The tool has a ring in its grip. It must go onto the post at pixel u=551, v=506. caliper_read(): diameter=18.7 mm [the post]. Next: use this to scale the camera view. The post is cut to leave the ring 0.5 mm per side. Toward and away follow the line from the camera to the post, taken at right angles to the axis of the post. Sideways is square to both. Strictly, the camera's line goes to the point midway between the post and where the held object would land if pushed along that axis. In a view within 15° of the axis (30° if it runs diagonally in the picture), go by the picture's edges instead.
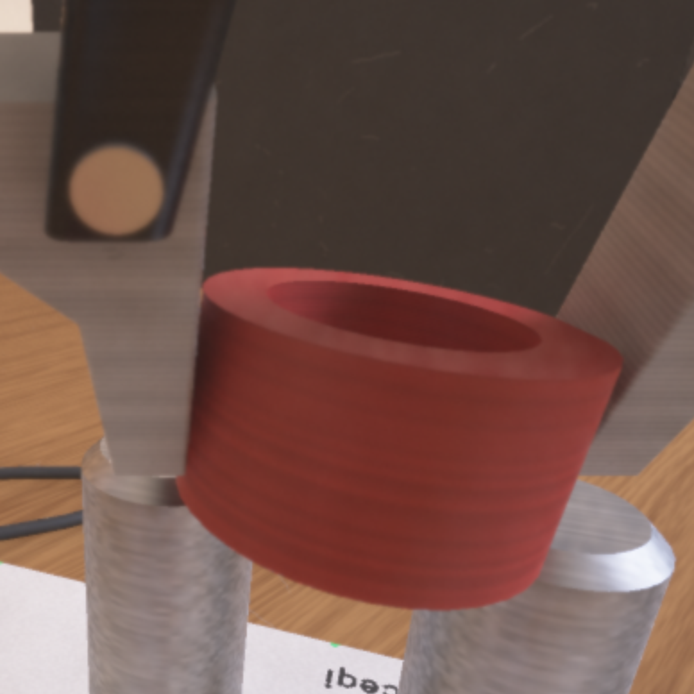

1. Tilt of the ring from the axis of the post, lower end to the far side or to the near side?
near side
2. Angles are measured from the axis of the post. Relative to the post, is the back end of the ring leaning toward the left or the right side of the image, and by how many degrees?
Toward the right side, 5 degrees
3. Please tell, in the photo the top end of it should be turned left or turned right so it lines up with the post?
left
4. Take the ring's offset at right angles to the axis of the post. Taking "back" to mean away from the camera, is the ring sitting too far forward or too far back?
too far forward
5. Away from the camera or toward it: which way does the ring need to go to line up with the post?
away
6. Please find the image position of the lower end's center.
(348, 500)
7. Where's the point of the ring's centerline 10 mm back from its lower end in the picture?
(376, 390)
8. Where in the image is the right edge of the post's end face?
(651, 527)
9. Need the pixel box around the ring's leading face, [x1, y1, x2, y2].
[176, 428, 540, 613]
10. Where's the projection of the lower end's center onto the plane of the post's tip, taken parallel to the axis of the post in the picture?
(345, 517)
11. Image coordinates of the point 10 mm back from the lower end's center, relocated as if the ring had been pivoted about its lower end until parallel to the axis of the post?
(363, 389)
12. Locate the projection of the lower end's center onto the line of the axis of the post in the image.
(555, 490)
